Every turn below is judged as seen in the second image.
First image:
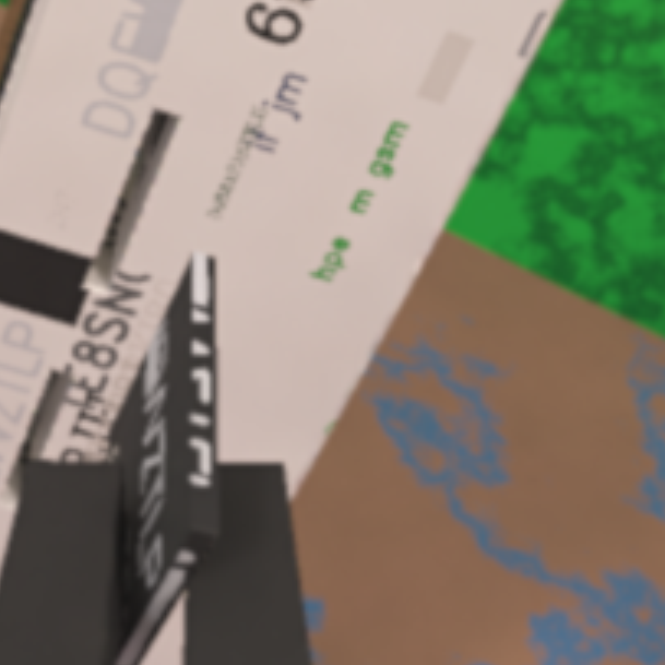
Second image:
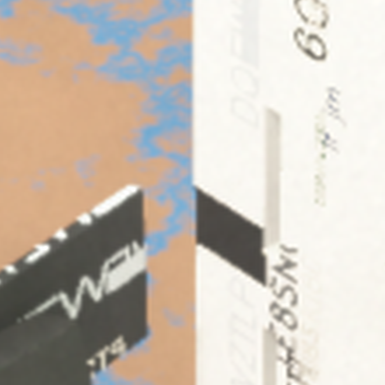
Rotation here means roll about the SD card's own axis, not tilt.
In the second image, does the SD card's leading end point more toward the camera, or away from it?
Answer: Away
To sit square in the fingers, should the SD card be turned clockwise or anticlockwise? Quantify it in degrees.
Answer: 21° anticlockwise
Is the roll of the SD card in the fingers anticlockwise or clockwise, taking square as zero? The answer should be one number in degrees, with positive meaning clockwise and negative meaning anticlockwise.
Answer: +21
